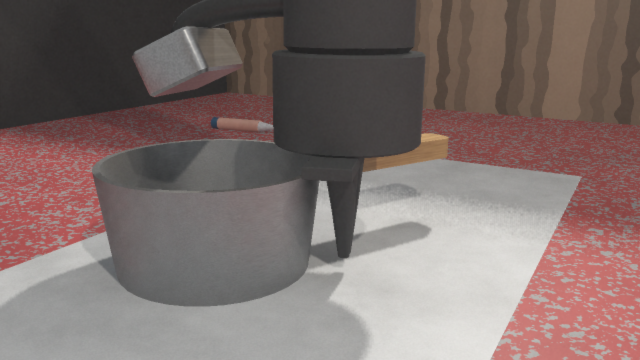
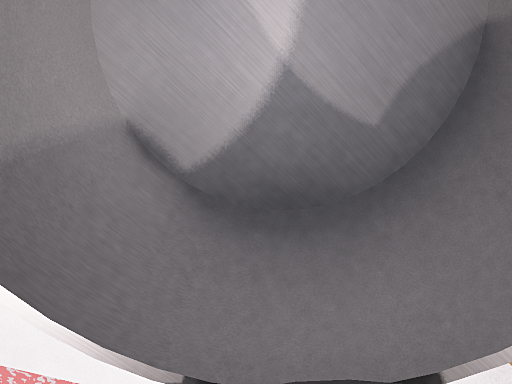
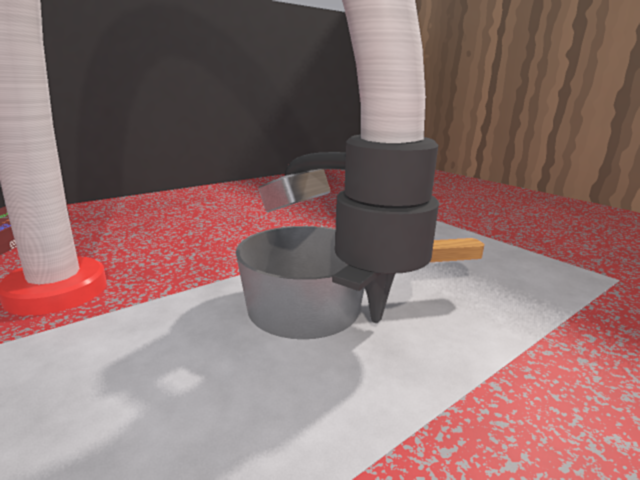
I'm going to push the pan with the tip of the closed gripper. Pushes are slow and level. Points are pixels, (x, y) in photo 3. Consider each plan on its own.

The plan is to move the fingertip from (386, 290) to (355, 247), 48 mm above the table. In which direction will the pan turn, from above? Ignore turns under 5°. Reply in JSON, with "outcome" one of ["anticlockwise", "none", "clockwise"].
{"outcome": "anticlockwise"}

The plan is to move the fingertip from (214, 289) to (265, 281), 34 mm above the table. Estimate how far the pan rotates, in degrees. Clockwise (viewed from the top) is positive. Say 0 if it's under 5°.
0

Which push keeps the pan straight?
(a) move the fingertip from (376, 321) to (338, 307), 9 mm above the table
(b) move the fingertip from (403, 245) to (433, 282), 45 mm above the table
(a)

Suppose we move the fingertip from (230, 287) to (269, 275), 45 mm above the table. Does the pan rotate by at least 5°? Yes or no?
No

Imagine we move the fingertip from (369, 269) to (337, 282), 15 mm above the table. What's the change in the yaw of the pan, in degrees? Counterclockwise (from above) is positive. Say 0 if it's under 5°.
0
